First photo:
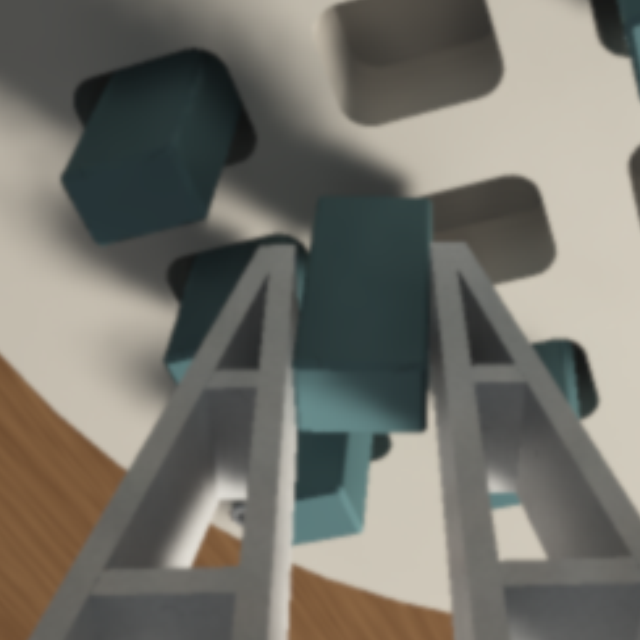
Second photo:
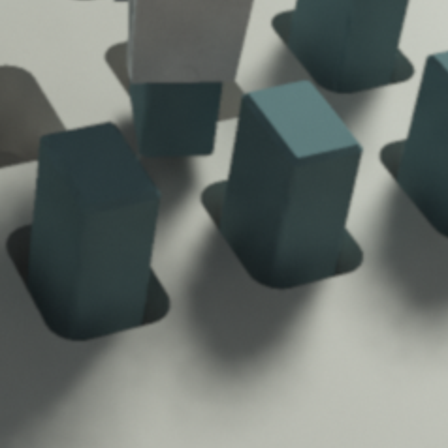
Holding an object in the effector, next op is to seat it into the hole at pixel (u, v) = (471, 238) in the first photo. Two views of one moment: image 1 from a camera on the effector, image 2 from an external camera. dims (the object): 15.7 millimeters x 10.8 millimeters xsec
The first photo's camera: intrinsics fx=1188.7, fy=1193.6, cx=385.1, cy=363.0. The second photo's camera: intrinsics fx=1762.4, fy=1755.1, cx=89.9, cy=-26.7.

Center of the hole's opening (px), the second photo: (176,79)
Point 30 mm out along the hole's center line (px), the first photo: (470,377)
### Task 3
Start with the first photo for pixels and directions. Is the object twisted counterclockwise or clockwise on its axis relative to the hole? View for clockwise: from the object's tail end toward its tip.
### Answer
Clockwise
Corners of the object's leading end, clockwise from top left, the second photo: (133,96), (194,96), (207,156), (144,157)
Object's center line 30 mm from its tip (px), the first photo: (363,363)
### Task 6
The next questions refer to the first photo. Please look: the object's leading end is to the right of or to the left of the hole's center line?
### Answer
Left
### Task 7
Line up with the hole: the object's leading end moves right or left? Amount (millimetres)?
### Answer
Right, 14 mm
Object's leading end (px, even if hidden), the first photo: (374,227)
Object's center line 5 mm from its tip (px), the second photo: (173,99)
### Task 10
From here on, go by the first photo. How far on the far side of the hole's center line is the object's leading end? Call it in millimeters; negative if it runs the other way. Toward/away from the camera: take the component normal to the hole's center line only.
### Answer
-2
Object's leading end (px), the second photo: (169,125)
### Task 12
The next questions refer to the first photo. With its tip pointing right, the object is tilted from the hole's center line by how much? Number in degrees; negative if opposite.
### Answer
-1
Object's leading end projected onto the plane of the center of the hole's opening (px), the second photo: (168,136)
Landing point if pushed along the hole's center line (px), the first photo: (375,218)
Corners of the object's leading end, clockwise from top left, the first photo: (323,197), (425,199), (424,255), (325,253)
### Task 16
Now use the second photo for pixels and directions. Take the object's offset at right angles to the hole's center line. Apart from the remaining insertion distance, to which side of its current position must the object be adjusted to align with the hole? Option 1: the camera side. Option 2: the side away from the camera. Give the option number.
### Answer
2
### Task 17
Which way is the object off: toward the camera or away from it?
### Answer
Toward the camera, 14 mm.
